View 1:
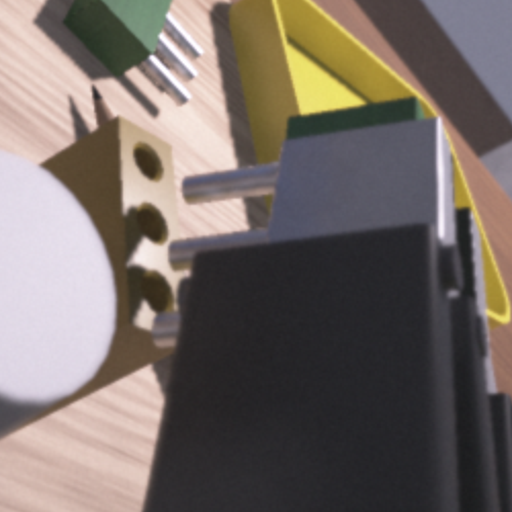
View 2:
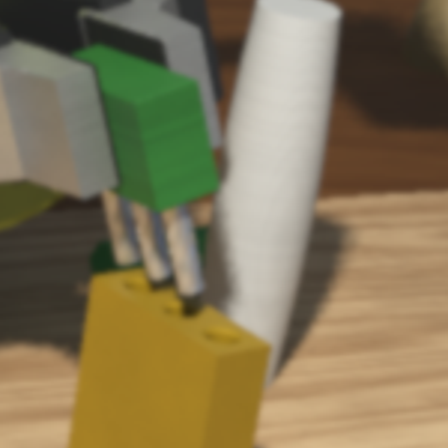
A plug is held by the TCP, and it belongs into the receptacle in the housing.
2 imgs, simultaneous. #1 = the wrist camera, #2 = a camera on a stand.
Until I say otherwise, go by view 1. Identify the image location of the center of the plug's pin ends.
(174, 255)
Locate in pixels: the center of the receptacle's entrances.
(152, 223)
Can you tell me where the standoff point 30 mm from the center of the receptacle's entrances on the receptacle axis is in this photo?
(305, 138)
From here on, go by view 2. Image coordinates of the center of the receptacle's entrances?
(181, 310)
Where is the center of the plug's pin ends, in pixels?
(160, 273)
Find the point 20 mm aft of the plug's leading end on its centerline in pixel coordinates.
(138, 174)
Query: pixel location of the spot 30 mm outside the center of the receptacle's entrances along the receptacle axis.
(206, 158)
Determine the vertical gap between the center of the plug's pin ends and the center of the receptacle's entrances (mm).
4.0
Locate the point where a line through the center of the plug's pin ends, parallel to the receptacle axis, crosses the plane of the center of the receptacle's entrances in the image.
(156, 293)
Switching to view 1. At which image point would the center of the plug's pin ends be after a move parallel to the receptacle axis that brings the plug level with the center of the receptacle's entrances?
(154, 266)
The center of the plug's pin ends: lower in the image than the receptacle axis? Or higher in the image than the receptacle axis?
Lower
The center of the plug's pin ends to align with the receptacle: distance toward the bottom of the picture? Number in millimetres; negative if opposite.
-6.0
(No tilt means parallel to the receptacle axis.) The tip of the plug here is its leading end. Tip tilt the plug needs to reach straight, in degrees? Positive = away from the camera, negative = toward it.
+5°
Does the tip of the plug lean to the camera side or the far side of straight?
It leans to the camera side, by 5°.
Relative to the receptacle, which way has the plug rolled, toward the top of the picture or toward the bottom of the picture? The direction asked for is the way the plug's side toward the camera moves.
Up
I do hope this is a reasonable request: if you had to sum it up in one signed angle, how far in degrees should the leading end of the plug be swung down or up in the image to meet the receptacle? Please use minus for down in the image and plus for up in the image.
-19°
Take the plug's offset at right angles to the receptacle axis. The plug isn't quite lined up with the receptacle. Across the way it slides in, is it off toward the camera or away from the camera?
toward
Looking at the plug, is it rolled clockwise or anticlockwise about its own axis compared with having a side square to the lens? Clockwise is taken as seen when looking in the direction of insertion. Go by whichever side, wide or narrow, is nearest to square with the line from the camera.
Clockwise
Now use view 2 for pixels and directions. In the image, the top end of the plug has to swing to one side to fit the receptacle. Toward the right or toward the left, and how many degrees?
Toward the right, 20°
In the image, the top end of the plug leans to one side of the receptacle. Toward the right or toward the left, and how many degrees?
Toward the left, 20°
